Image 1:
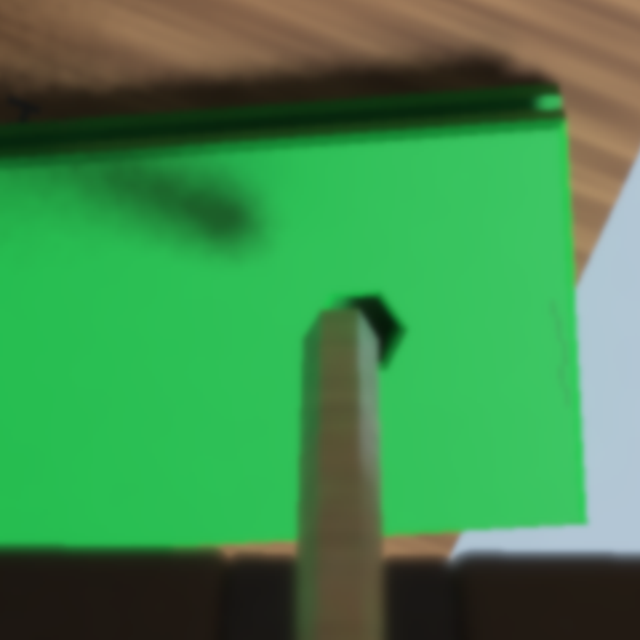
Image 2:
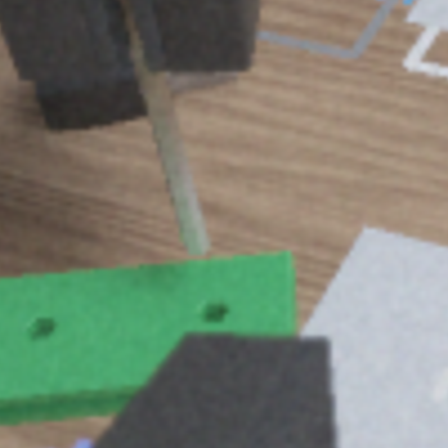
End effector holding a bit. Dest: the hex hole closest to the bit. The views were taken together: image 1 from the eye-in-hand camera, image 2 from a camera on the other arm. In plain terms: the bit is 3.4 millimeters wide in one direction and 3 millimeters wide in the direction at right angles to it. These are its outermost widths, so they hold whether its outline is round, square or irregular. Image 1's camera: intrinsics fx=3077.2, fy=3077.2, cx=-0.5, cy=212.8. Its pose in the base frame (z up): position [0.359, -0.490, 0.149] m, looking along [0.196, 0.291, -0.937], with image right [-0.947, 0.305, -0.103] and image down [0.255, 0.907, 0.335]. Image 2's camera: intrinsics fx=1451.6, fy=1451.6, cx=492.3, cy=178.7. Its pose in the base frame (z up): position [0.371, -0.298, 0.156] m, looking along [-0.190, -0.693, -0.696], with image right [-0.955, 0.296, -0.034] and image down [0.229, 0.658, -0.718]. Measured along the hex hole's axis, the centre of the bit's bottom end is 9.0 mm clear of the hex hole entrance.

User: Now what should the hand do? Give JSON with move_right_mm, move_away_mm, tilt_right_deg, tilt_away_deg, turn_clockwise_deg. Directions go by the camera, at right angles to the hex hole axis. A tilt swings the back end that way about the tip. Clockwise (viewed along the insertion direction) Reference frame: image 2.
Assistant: {"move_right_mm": -0.1, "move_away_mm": -3.4, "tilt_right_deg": 0, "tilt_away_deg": 1, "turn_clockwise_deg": -4}
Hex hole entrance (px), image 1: (358, 332)
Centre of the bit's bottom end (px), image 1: (339, 337)
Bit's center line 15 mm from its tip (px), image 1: (339, 477)
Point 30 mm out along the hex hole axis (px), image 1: (362, 608)
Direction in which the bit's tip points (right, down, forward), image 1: [0.10, -0.35, 0.93]
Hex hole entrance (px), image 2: (212, 310)
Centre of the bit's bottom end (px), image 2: (197, 248)
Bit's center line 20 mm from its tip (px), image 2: (168, 140)
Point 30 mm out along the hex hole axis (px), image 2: (171, 149)
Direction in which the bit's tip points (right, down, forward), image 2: [0.03, 0.70, 0.71]
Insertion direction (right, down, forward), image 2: [0.03, 0.72, 0.70]
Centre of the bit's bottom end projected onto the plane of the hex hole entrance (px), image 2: (208, 292)
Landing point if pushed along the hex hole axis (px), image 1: (339, 269)
